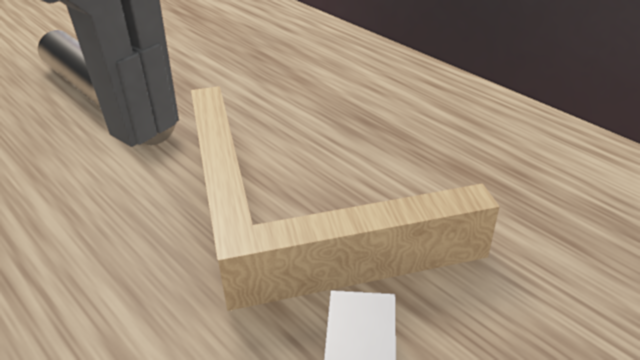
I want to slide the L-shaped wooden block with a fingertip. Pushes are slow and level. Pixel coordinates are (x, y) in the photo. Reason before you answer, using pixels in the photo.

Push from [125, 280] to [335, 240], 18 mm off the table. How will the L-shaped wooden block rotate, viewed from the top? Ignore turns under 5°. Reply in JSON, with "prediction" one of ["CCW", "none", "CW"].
Center of mass: [284, 206]
Looking along the push, its line passes 32 mm right of the center of mass.
Pushing on the right turns it counterclockwise.
Answer: {"prediction": "CCW"}
